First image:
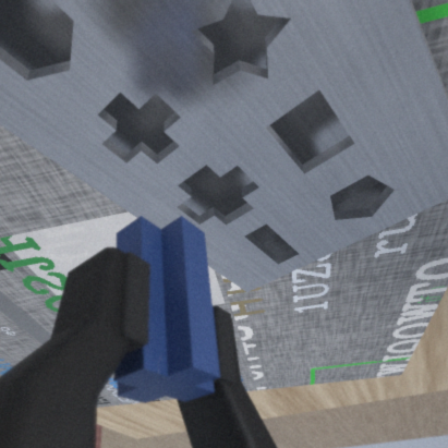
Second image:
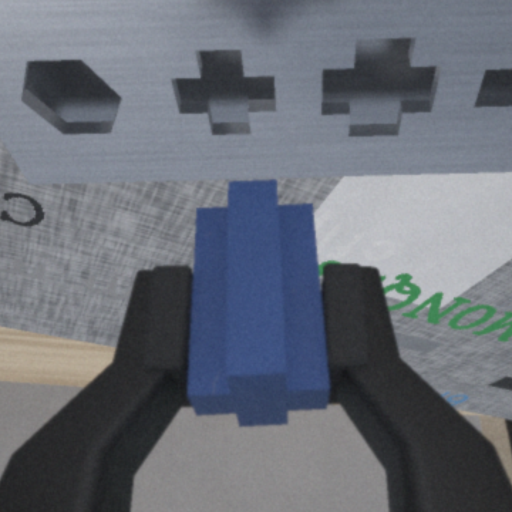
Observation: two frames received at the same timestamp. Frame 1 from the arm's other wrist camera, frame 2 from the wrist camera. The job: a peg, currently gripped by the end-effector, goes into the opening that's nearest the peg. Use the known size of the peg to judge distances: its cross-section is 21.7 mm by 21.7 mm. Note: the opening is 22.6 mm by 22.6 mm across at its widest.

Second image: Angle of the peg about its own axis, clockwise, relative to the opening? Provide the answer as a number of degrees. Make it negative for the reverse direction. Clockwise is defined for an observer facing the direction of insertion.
1.3

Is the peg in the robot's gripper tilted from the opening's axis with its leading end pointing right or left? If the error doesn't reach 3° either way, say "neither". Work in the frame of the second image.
neither

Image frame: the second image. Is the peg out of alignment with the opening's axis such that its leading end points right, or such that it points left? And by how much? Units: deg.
2.0° left

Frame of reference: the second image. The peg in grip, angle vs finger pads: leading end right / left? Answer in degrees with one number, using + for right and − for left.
-2.0

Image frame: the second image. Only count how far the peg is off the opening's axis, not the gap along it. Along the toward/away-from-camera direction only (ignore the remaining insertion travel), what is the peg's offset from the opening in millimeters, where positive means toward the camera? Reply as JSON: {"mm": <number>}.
{"mm": 2}

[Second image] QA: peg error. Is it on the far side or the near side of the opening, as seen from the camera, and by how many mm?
Near side, 2 mm
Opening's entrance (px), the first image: [140, 131]
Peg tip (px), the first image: [160, 245]
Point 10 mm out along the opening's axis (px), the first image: [139, 155]
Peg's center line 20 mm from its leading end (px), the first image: [163, 314]
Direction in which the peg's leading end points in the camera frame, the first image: [-0.07, -0.88, 0.47]
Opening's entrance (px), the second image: [225, 95]
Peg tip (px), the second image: [256, 220]
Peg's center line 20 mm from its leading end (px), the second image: [258, 309]
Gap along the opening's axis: 37 mm
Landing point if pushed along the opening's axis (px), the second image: [259, 92]
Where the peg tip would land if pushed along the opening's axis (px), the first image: [161, 146]
